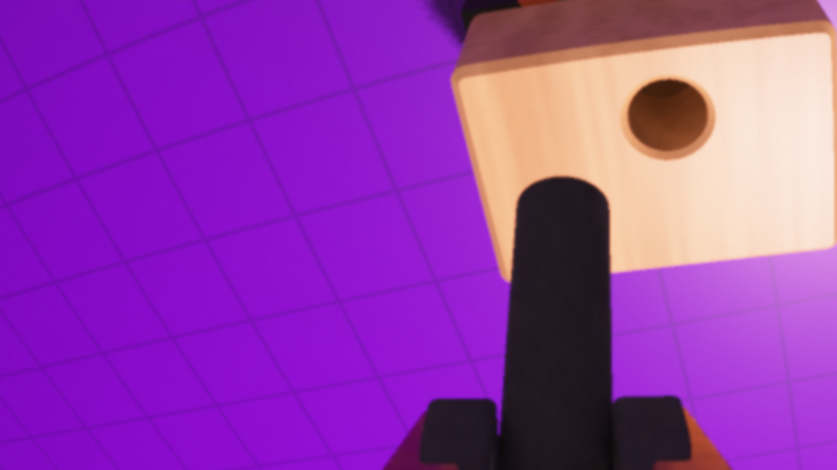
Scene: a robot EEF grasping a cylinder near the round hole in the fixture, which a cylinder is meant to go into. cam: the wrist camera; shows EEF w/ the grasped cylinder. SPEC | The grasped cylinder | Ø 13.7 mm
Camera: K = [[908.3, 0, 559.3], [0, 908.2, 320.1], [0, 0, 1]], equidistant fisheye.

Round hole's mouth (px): (668,118)
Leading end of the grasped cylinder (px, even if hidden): (563,203)
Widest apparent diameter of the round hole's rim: 82 px
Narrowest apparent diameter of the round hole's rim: 73 px
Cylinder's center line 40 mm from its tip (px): (555,446)
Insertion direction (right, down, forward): [0.04, -0.63, 0.78]
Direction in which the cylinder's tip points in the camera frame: [0.02, -0.80, 0.60]
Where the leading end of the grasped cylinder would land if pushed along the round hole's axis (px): (571,92)
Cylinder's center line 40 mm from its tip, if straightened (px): (548,393)
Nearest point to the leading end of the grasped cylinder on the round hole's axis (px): (683,234)

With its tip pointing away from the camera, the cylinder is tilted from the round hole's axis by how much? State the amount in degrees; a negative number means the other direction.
-14

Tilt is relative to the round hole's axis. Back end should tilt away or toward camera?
toward

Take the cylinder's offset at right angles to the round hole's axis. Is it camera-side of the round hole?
Yes.
